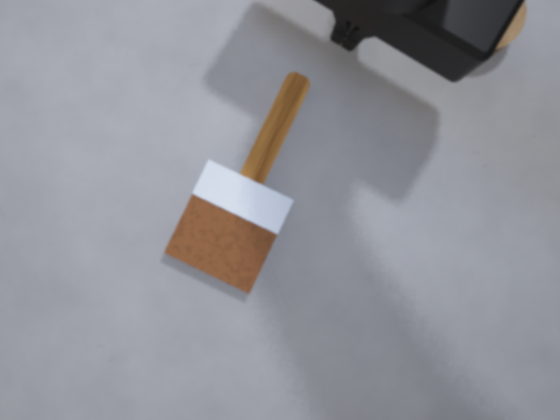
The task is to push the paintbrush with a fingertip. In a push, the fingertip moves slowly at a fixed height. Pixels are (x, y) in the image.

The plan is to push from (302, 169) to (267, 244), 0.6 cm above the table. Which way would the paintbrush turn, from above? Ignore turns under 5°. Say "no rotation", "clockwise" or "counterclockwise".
clockwise
